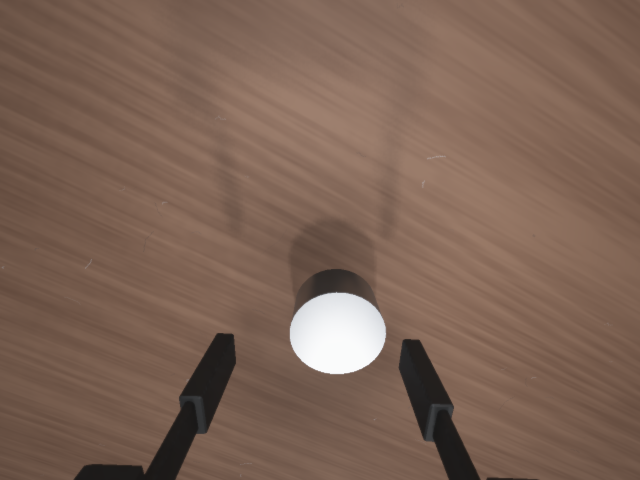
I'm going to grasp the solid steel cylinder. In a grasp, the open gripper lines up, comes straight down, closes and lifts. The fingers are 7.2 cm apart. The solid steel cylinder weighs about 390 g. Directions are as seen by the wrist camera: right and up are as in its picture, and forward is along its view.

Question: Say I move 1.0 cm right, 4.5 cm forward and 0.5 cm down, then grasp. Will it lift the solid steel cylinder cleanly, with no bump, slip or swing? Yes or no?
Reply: Yes
